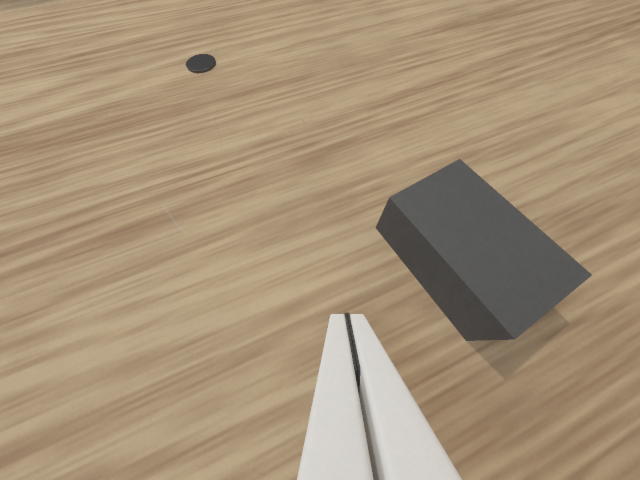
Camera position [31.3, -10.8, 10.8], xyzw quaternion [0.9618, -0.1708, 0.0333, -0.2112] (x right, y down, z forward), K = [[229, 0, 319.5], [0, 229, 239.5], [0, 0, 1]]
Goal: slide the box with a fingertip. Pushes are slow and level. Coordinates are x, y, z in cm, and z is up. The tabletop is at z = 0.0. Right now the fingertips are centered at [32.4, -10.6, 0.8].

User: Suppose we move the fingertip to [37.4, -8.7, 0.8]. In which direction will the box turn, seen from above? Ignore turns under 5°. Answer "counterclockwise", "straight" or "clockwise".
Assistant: clockwise
